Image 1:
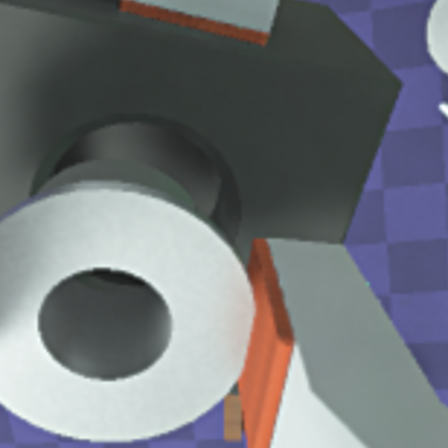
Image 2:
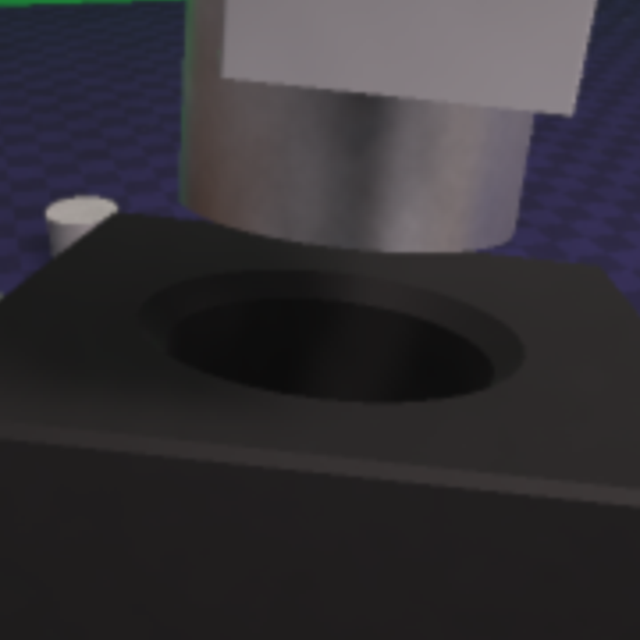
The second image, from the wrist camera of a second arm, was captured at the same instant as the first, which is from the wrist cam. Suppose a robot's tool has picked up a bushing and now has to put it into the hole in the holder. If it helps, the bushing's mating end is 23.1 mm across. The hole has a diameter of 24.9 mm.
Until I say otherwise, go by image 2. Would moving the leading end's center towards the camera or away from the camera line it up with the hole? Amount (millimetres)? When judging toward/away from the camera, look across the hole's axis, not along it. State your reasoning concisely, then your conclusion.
Image 2: leading end at [348, 209], hole at [334, 324]
Image 1: leading end at [113, 244], hole at [134, 215]
Let g be the gap along the axis, d the offset away from image 2's camera, and s the offset to the right in image 2
s ≈ 0.1 mm
In image 2 it looks 8.0 mm out along the axis: 0.95 g + 0.32 d = 8.0
In image 1 it looks -2.4 mm across the axis (right is positive): 0.99 d - 0.12 s = -2.4
Solving: g = 9.2 mm, d = -2.4 mm
=> away, 2.4 mm
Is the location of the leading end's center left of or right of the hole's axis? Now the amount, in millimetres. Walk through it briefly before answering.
Leading end at [348, 209], hole at [334, 324]
Gap along the axis ≈ 9.3 mm
Pushed straight in, it lands at [335, 334]
Its miss has a component of 1.8 px right
Scale that way ≈ 13.45 px/mm
Offset = 1.8 / 13.45 = 0.1 mm
=> right, 0.1 mm
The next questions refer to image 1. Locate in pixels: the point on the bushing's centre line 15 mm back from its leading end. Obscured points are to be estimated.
[106, 310]
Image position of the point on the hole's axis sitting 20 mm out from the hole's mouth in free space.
[128, 292]
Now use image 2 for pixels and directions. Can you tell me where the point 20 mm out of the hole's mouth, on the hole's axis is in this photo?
[362, 46]
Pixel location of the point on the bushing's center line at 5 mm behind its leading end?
[355, 136]
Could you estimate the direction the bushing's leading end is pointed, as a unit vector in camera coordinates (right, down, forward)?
[-0.11, 0.93, 0.36]
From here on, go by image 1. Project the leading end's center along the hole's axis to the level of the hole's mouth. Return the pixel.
[117, 212]
